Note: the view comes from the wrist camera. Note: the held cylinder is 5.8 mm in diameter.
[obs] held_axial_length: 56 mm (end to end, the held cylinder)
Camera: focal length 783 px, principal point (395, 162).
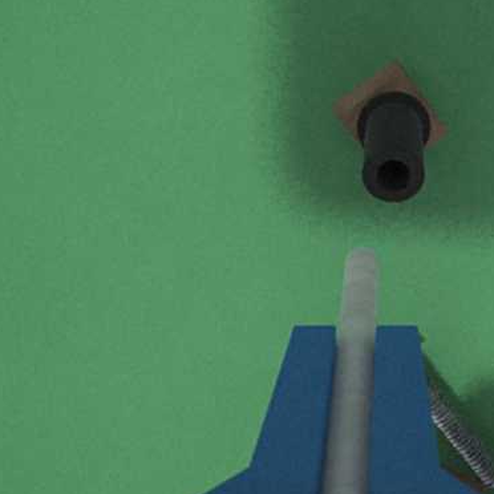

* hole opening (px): (393, 175)
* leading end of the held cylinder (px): (362, 261)
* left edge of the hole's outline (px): (375, 175)
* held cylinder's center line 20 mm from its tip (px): (357, 332)
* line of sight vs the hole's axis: 27 degrees
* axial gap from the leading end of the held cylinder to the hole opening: 16 mm
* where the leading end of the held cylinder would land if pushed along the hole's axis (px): (365, 216)
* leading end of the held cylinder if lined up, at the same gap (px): (392, 218)
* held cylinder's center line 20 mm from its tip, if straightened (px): (356, 332)
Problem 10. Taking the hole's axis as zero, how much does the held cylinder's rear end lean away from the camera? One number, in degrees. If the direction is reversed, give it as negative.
0
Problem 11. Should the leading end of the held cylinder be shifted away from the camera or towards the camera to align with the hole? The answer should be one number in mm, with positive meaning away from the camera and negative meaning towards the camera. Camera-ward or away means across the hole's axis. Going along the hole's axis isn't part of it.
-9
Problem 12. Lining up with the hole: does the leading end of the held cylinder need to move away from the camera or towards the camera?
towards
